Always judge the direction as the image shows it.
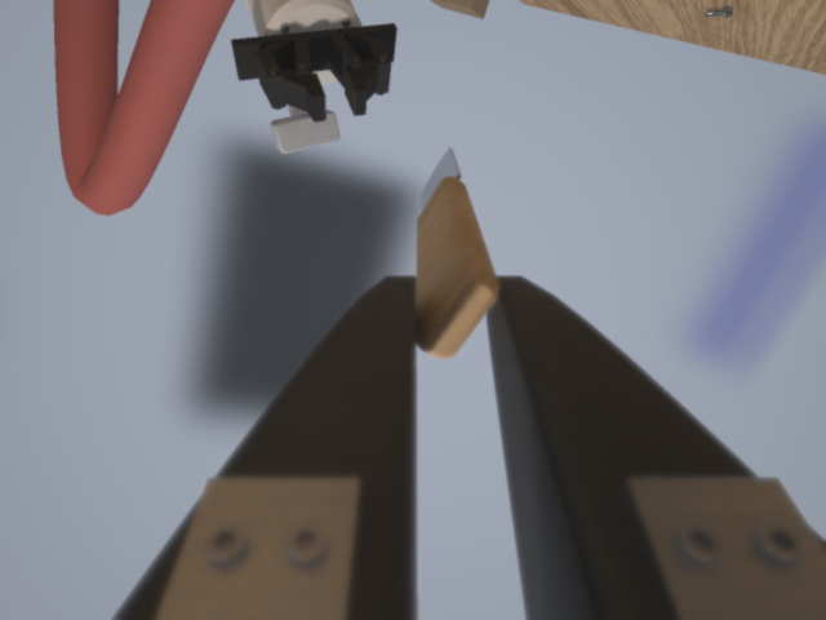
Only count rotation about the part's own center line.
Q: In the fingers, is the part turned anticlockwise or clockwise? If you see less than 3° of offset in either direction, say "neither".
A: clockwise
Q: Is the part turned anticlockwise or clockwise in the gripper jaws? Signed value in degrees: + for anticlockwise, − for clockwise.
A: -31
